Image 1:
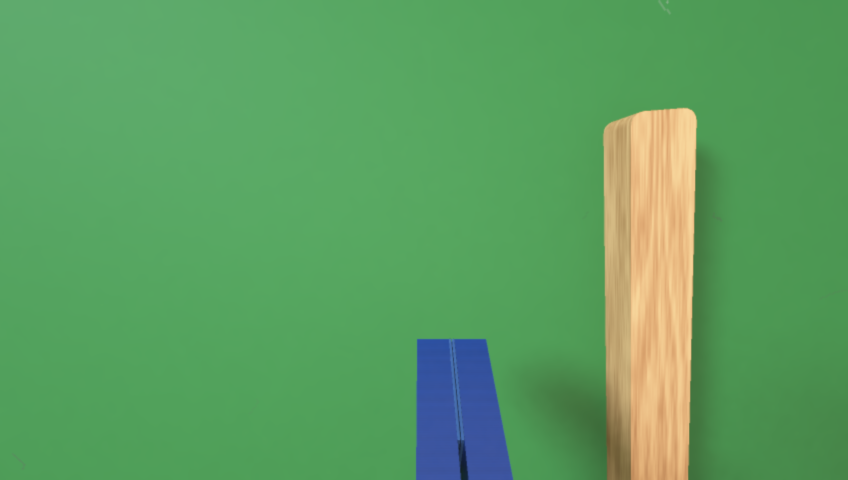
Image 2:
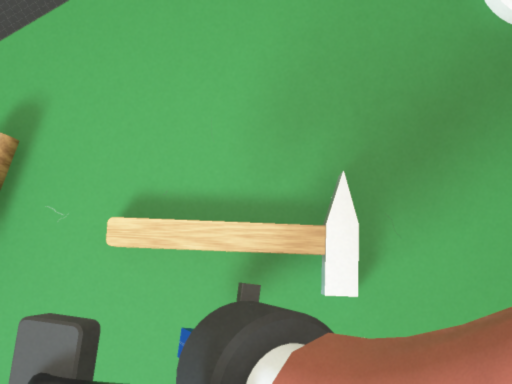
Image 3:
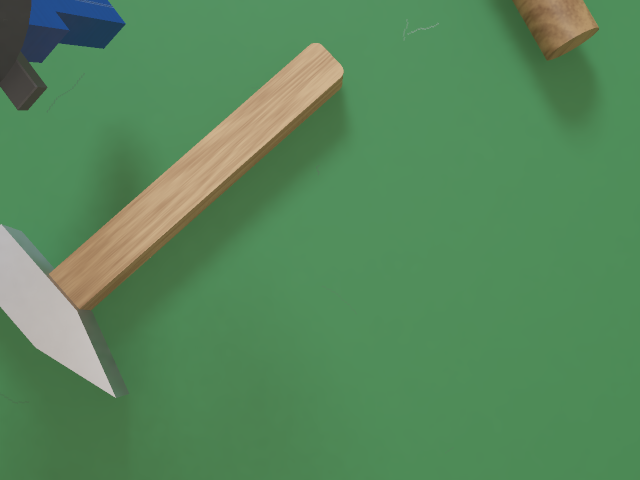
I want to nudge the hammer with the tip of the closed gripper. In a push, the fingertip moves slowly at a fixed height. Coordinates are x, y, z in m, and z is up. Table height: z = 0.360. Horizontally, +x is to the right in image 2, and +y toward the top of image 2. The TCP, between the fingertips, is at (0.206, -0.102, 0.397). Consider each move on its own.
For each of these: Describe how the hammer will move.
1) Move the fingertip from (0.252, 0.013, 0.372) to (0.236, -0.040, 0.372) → It slides, and turns counterclockwise by about 30° (seen from above).
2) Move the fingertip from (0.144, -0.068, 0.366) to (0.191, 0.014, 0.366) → It slides, and turns clockwise by about 25° (seen from above).
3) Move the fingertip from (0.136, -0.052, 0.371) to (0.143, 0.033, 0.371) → It slides, and turns clockwise by about 25° (seen from above).
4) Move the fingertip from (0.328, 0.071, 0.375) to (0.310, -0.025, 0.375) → It slides along with almost no turn.
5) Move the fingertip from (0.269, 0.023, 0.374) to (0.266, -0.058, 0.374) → It slides, and turns counterclockwise by about 50° (seen from above).
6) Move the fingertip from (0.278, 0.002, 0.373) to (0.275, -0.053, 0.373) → It slides, and turns counterclockwise by about 50° (seen from above).
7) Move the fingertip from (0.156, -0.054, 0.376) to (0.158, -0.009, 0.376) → It slides, and turns clockwise by about 15° (seen from above).
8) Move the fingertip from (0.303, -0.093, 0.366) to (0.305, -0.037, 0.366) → It slides along with almost no turn.
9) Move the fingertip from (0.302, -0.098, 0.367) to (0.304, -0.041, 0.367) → It slides along with almost no turn.
